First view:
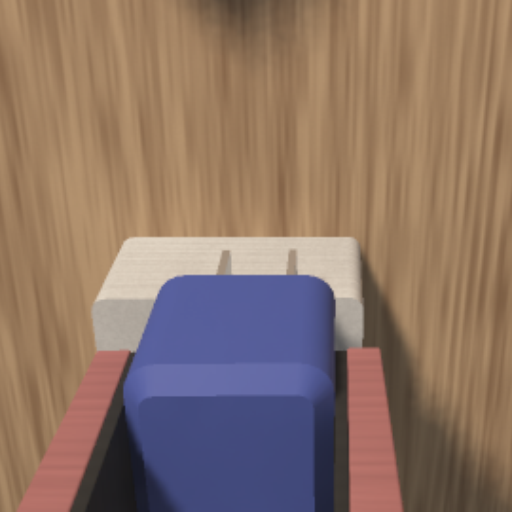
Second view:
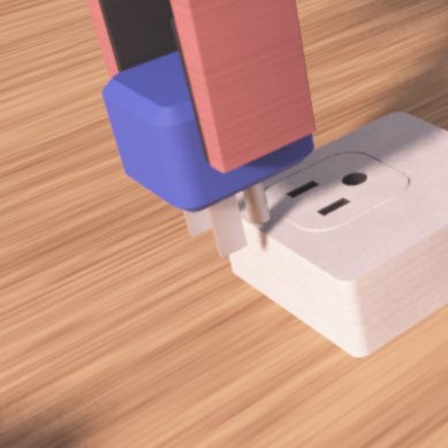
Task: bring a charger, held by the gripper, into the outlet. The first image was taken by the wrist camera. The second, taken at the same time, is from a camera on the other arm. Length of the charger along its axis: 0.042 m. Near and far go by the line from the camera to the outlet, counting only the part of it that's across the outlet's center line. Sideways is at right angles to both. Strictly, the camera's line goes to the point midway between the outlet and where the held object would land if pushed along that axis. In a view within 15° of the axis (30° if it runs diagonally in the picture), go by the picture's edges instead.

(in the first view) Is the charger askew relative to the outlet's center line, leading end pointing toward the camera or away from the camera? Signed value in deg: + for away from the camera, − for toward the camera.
0
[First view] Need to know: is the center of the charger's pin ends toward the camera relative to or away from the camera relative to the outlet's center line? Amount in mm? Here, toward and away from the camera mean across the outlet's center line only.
toward, 26 mm
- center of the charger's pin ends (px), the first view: (261, 284)
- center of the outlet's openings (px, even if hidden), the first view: (263, 385)
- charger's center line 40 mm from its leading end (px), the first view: (231, 463)
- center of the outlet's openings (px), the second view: (335, 189)
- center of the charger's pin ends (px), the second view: (238, 231)
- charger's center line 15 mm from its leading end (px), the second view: (225, 175)
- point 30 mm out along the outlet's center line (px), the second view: (315, 80)
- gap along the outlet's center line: 1 mm
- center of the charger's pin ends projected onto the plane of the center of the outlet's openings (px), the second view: (239, 236)
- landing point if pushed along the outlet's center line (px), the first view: (262, 279)
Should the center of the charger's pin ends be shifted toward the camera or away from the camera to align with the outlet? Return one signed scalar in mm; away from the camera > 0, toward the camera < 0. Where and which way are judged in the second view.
12
